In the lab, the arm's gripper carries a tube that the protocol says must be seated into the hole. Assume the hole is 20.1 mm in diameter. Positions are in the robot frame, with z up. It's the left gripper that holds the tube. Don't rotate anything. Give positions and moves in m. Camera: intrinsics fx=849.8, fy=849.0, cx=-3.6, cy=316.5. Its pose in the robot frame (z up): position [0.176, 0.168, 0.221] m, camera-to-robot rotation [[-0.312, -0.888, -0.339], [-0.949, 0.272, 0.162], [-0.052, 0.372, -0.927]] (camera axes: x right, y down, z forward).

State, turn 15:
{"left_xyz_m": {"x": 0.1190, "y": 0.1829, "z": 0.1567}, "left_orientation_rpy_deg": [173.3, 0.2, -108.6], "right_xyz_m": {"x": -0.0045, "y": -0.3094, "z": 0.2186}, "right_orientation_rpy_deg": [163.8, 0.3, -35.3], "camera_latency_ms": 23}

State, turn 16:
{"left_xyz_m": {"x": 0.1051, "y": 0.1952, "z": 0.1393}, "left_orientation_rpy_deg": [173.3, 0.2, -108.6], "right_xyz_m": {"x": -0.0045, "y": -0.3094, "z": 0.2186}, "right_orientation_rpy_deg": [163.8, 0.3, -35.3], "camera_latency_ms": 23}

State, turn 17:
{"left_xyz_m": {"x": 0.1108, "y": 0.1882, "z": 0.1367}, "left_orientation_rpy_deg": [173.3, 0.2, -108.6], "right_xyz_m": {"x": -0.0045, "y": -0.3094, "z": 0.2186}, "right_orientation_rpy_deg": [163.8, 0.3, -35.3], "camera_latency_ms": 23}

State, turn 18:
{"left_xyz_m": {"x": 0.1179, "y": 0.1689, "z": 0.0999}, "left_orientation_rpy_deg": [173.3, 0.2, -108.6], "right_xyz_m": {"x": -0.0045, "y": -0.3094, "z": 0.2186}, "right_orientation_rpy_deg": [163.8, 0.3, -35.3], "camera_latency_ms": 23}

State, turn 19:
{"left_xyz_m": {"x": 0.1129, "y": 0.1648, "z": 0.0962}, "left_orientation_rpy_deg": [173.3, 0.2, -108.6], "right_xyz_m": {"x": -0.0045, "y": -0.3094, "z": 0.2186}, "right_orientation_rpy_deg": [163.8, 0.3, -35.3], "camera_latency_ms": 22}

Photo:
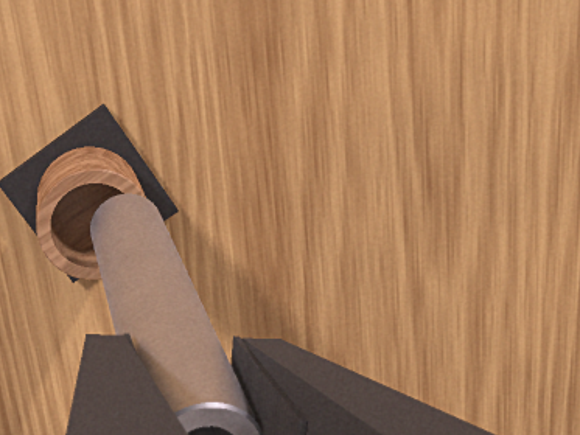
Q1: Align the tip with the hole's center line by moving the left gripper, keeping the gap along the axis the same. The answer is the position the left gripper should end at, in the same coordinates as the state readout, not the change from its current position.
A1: {"x": 0.1141, "y": 0.1716, "z": 0.0962}
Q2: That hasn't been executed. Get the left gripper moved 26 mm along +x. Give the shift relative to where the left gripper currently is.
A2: {"x": 0.0260, "y": 0.0000, "z": 0.0000}
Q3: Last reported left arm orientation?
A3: [173.3, 0.2, -108.6]
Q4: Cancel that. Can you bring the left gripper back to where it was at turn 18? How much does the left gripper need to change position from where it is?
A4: {"x": 0.0050, "y": 0.0041, "z": 0.0037}
